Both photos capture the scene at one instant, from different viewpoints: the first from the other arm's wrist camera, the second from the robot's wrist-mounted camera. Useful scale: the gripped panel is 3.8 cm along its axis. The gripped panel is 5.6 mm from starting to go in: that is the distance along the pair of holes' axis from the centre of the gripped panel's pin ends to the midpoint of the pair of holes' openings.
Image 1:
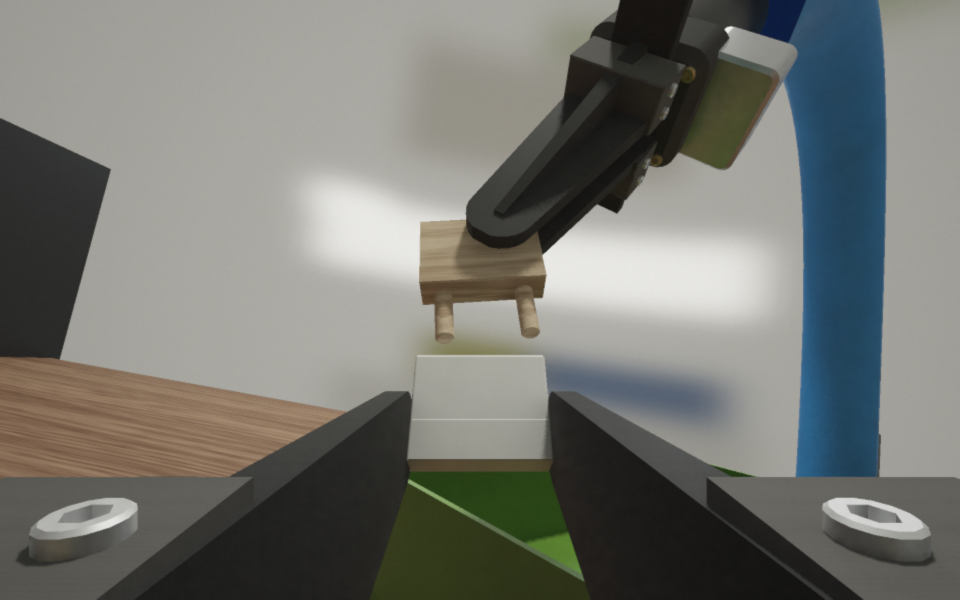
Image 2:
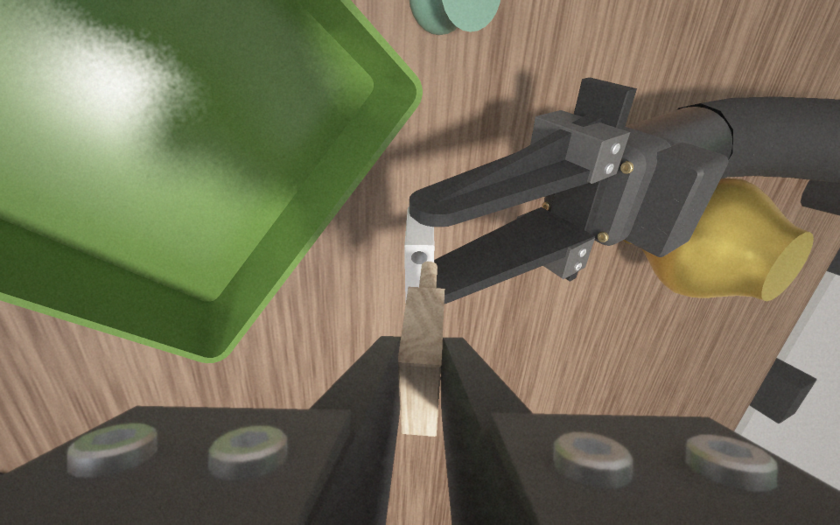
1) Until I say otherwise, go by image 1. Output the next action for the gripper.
Swing the gripped panel's back end 4° to the right and 3° toward the viewer, pivoting on its leading end. Shift the gripped panel 2 mm to the left and 3 mm away from the viewer. Then push it straight in.
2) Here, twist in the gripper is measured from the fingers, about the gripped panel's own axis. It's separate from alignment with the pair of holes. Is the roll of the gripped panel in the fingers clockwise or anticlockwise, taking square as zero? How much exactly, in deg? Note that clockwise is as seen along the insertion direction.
0°
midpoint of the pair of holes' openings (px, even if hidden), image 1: [479, 363]
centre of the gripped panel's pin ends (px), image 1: [488, 337]
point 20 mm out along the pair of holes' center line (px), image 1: [479, 296]
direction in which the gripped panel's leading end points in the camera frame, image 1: [0.07, 0.78, -0.63]
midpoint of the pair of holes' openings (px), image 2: [419, 283]
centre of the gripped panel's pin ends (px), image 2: [428, 290]
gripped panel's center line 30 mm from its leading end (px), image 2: [421, 374]
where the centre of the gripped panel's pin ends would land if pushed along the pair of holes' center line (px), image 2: [428, 279]
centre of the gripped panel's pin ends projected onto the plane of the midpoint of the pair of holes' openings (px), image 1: [488, 357]
